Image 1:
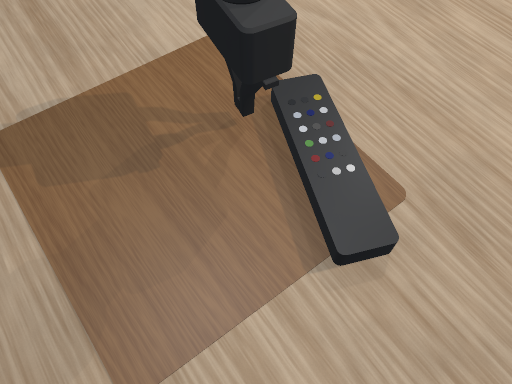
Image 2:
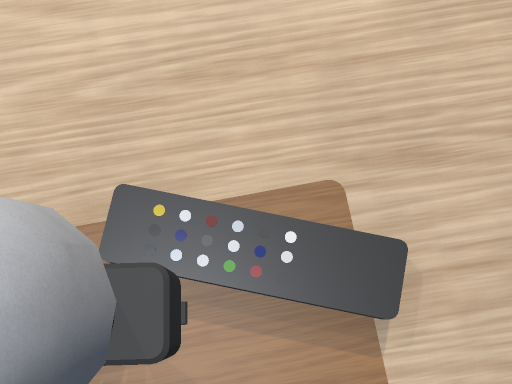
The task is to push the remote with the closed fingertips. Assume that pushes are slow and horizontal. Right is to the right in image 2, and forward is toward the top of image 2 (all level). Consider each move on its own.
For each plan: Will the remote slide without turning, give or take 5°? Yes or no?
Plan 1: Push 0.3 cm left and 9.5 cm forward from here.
No
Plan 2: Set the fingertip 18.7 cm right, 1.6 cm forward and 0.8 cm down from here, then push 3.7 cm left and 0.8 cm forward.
Yes
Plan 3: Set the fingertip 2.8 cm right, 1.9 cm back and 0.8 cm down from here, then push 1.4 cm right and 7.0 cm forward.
No
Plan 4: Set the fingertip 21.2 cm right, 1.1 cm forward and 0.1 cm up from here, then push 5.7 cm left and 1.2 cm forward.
Yes
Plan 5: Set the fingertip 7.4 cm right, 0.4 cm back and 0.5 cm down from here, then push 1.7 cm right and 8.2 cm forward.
No
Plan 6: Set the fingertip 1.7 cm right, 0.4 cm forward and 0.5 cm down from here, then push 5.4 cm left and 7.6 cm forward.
No
